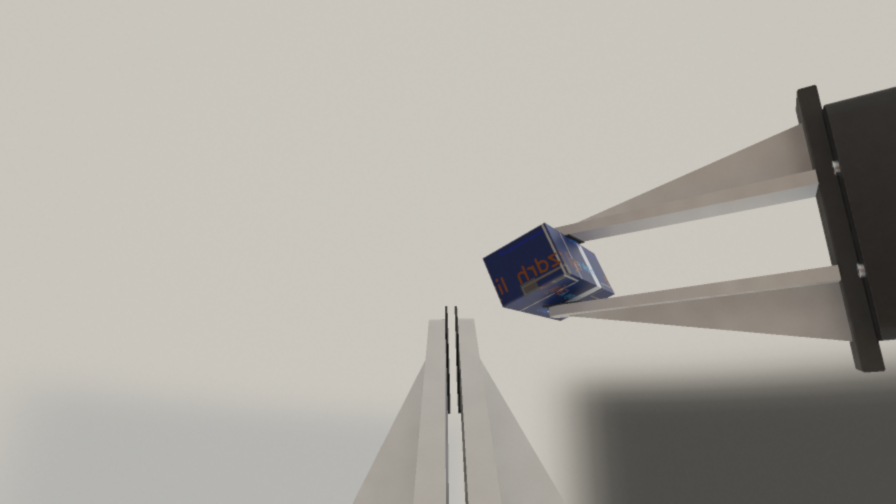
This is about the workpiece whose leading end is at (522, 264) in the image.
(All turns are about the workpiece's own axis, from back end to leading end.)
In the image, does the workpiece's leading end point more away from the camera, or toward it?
toward
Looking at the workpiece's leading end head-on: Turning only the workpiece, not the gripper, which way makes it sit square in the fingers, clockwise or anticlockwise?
clockwise
